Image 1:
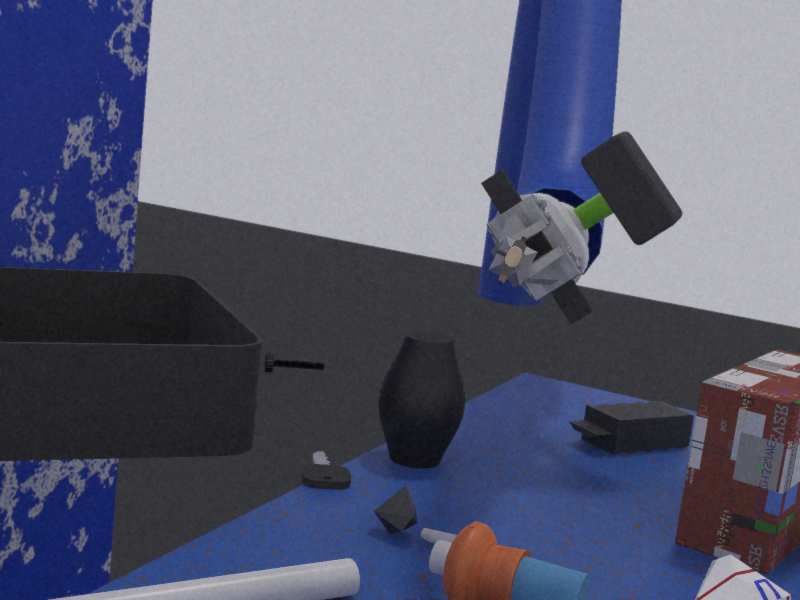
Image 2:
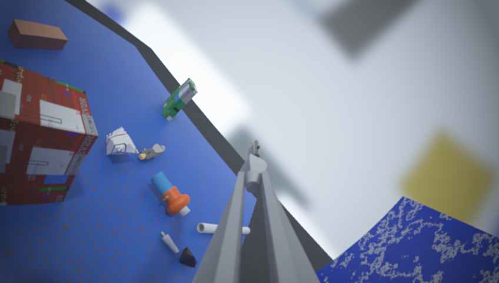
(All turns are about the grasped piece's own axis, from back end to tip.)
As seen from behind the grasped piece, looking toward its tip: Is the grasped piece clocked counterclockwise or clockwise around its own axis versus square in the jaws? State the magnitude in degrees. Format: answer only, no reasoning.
clockwise, 29.8 degrees
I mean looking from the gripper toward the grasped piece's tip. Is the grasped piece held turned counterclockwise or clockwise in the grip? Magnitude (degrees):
clockwise, 29.8 degrees
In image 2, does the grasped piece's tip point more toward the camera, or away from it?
away
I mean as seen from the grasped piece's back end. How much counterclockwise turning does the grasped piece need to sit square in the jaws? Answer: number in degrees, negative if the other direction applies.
29.8
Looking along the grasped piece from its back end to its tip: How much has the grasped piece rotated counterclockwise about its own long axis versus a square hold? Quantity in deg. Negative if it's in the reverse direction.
-29.8
